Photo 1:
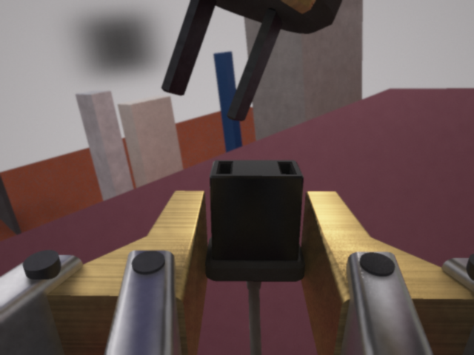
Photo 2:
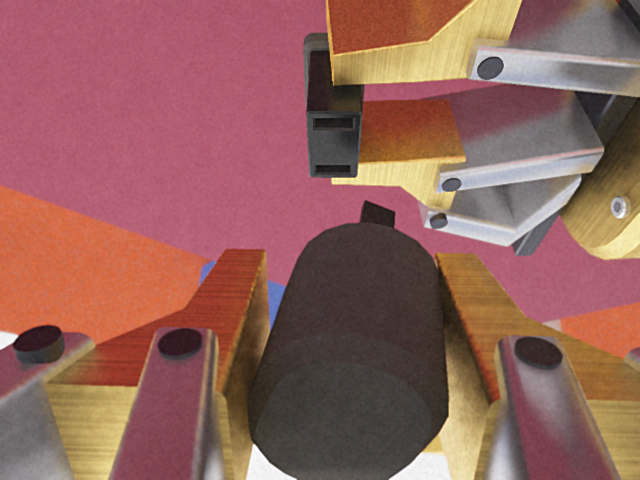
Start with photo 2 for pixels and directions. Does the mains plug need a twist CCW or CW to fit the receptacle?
It needs an 18.0° twist CCW.
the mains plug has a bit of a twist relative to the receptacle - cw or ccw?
cw
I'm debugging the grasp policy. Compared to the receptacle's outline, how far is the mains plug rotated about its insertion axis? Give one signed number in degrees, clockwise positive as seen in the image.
18.0°
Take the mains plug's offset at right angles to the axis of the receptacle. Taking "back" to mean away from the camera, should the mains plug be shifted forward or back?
forward
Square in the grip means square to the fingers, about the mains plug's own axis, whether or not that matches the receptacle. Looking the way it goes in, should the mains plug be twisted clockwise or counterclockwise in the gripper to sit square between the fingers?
It should be twisted counterclockwise in the gripper.
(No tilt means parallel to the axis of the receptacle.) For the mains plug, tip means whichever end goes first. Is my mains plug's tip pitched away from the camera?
Yes.
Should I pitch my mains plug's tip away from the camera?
No.
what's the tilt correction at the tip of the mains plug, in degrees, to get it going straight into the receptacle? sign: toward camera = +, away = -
+21.9°
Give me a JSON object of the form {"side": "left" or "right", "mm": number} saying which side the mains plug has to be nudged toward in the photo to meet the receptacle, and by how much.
{"side": "left", "mm": 6.3}
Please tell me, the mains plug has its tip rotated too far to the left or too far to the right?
Too far to the right.
